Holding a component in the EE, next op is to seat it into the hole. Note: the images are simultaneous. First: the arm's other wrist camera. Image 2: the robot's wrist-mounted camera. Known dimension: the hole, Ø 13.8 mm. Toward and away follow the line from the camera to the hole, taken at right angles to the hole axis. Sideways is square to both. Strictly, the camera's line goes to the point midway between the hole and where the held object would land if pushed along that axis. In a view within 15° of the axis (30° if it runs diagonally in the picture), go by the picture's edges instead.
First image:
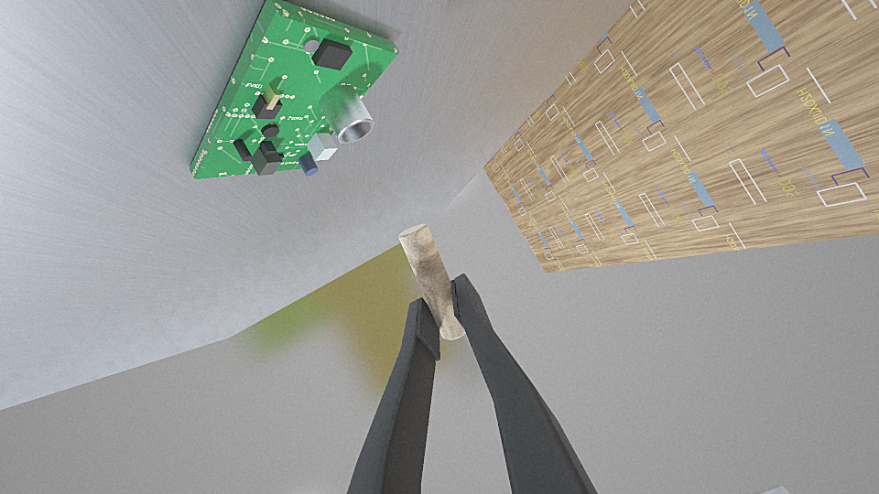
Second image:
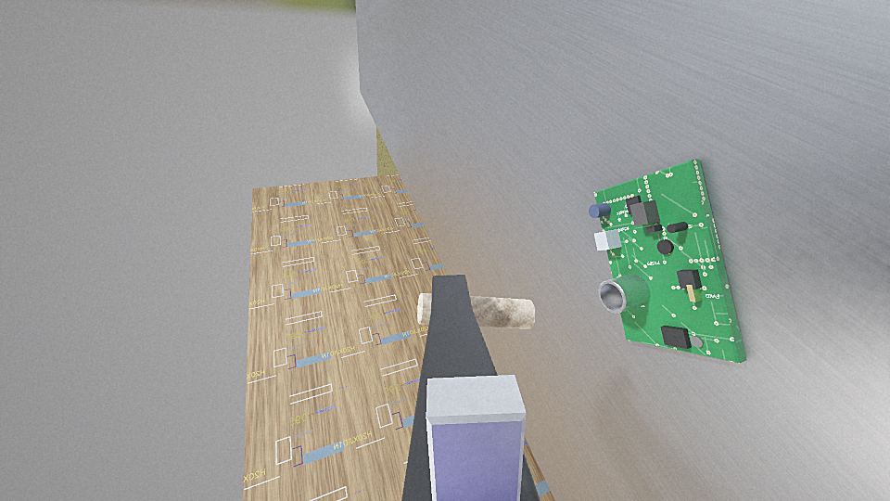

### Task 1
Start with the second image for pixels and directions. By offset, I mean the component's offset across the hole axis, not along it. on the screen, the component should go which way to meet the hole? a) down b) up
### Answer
a
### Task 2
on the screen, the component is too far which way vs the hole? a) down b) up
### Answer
b
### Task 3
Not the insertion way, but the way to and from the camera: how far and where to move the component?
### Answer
1.5 mm closer to the camera
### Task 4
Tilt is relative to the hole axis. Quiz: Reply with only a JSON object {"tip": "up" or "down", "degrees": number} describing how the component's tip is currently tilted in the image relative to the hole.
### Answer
{"tip": "down", "degrees": 17}
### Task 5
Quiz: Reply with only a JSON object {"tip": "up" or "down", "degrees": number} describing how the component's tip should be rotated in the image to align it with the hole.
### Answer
{"tip": "up", "degrees": 17}
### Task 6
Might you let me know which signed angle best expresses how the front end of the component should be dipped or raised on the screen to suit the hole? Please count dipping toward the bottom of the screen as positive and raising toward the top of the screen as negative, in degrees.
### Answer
-17°
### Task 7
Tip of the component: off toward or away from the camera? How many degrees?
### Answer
Toward, 4°
